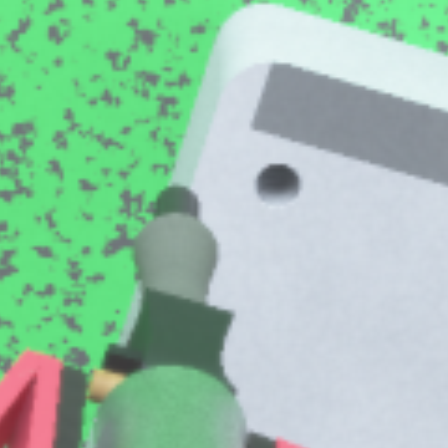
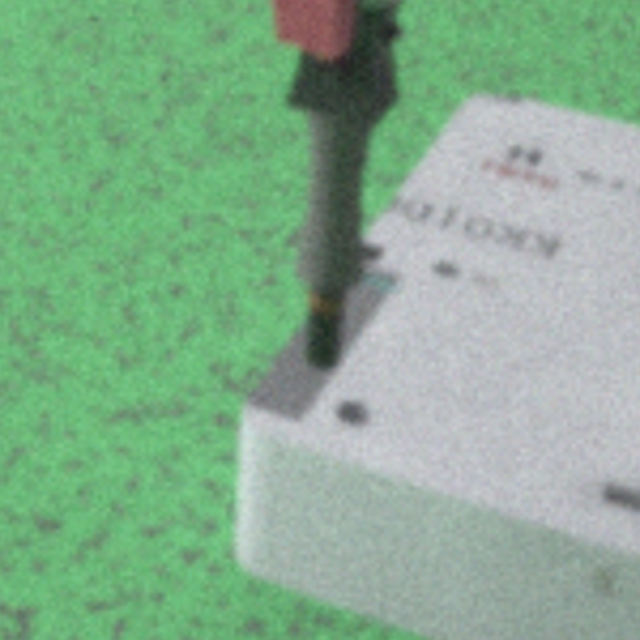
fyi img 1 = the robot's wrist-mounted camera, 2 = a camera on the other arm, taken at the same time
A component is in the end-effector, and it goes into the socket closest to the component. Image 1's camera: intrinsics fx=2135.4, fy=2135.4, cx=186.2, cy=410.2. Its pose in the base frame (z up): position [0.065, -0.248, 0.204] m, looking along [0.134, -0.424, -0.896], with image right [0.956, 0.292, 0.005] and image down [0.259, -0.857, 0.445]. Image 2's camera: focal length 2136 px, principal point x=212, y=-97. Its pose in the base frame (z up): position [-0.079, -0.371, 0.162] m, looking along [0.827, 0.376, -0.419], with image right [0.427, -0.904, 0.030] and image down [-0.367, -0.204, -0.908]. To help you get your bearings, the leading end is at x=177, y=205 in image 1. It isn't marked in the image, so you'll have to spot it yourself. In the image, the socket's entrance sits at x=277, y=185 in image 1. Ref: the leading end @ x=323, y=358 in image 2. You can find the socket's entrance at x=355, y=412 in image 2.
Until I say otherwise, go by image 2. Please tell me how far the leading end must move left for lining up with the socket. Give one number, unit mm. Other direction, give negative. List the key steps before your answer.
Leading end at x=323, y=358, socket at x=355, y=412
Gap along the axis ≈ 13.4 mm
Pushed straight in, it lands at x=316, y=466
Its miss has a component of 35.2 px left
Scale that way ≈ 9.7 px/mm
Offset = 35.2 / 9.7 = 3.6 mm
=> -3.6

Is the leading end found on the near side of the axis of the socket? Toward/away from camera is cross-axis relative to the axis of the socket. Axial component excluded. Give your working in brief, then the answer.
Image 2: leading end at x=323, y=358, socket at x=355, y=412
Image 1: leading end at x=177, y=205, socket at x=277, y=185
Let g be the gap along the axis, d the offset away from image 2's camera, and s the offset to the right in image 2
s ≈ -3.6 mm
In image 2 it looks 4.9 mm out along the axis: 0.79 g + 0.61 d + 0.01 s = 4.9
In image 1 it looks -8.8 mm across the axis (right is positive): 1.0 d - 0.09 s = -8.8
Solving: g = 13.3 mm, d = -9.1 mm
=> Yes
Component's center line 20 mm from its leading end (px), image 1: x=174, y=301
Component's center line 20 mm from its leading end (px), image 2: x=336, y=187
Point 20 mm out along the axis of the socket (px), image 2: x=366, y=253
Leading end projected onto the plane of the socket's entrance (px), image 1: x=176, y=153

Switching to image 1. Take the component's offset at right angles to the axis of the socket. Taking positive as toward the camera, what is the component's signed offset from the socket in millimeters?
+3.8 mm

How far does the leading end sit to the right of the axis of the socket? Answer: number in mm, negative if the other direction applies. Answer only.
-9.0
